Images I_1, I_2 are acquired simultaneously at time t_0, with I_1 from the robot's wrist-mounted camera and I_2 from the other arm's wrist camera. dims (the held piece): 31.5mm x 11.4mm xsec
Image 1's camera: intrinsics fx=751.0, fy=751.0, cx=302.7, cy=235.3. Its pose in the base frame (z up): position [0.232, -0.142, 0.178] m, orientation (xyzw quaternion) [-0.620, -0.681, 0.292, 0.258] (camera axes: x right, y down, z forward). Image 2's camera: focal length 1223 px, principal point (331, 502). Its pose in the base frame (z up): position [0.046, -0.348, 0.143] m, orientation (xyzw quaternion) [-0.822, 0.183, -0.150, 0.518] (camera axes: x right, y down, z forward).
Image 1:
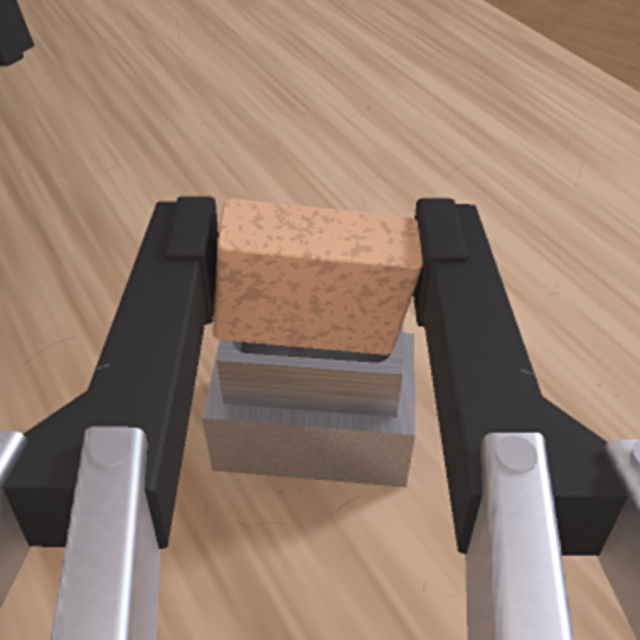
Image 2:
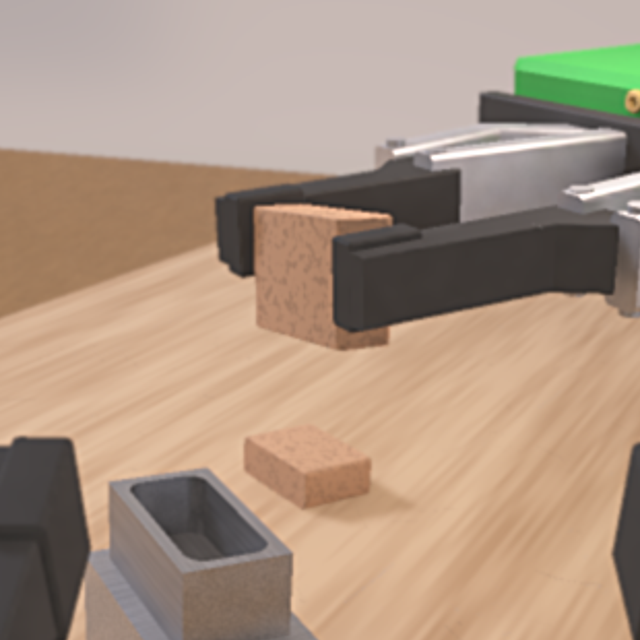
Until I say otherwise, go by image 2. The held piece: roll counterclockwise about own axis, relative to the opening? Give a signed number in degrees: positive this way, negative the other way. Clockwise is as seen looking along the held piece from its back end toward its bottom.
5
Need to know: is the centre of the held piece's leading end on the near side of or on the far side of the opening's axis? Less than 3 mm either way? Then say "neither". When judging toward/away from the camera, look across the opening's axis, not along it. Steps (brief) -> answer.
Image 2: bottom at (320, 335), opening at (196, 515)
Image 1: bottom at (304, 322), opening at (313, 329)
Let g be the gap along the axis, d the offset away from image 2's camera, and s the offset to the right in image 2
s ≈ 22.2 mm
In image 2 it looks 34.0 mm out along the axis: 0.9 g + 0.43 d - 0.02 s = 34.0
In image 1 it looks -1.5 mm across the axis (right is positive): 0.87 d - 0.5 s = -1.5
Solving: g = 33.0 mm, d = 11.0 mm
Final answer: Far side
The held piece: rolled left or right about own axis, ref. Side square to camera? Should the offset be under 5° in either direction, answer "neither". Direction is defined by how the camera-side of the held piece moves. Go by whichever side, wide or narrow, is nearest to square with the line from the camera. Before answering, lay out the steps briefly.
Across its bottom, its midline runs from (293, 338) to (345, 332)
Square to the camera, that would run from (289, 335) to (350, 335)
So it's rolled about 31° right
Final answer: Right
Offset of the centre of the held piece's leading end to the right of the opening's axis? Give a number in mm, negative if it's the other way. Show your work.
Bottom at (320, 335), opening at (196, 515)
Gap along the axis ≈ 33.0 mm
Pushed straight in, it lands at (311, 495)
Its miss has a component of 114.5 px right
Scale that way ≈ 5.16 px/mm
Offset = 114.5 / 5.16 = 22.2 mm
Final answer: 22.2
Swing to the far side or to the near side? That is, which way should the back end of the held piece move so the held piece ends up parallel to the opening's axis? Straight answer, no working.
Near side
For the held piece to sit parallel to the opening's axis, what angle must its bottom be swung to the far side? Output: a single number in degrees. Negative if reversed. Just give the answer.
7
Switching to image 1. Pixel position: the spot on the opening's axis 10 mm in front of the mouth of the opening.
(312, 301)
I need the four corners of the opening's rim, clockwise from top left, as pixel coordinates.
(240, 298), (392, 308), (391, 364), (229, 352)
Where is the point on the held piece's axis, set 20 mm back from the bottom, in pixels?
(319, 243)
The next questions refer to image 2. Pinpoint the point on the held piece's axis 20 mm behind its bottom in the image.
(320, 226)
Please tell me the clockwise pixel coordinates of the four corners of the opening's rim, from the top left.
(124, 484), (200, 473), (275, 549), (191, 564)
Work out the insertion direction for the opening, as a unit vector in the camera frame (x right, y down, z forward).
[-0.06, 0.91, 0.42]
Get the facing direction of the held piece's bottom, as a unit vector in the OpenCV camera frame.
[0.00, 0.95, 0.31]
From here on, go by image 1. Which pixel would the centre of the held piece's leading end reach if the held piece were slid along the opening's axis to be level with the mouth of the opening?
(305, 423)
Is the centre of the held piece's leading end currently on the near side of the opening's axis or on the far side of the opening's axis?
Near side
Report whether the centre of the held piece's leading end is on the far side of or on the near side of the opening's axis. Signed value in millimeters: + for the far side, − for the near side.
-24.7
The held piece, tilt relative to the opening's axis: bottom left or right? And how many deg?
Left, 8°
